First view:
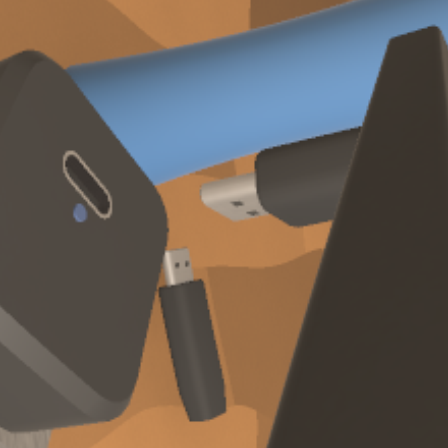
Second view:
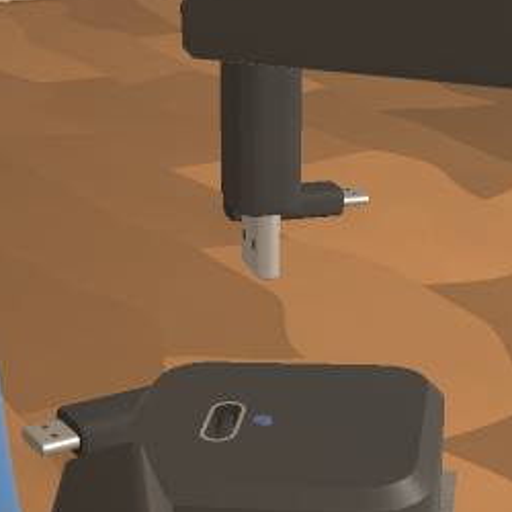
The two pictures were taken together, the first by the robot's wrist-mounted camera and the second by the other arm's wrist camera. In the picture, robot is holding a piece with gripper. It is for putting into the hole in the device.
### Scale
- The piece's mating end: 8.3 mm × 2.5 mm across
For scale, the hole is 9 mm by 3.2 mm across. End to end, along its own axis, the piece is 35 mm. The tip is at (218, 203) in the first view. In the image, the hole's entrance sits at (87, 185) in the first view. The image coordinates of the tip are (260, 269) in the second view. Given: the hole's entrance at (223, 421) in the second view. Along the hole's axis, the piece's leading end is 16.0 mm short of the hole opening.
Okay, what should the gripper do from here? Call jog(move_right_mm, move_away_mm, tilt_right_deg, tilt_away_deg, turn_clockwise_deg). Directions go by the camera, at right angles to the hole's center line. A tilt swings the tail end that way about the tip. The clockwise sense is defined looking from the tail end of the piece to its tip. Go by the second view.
jog(-4.8, -3.7, -2, -2, 25)

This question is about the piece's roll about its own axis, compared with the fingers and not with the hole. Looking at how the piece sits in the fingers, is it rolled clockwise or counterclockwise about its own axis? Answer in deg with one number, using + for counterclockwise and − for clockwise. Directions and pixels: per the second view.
25
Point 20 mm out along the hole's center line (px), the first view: (235, 139)
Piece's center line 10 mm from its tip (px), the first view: (302, 184)
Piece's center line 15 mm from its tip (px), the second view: (260, 124)
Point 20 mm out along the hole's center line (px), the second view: (213, 246)
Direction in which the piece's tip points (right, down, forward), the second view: [0.04, 0.86, 0.50]
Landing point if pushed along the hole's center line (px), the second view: (265, 404)
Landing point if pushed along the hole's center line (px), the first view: (101, 235)

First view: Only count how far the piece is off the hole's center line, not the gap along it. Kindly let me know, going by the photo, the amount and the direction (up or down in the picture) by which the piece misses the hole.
Down, 6.0 mm
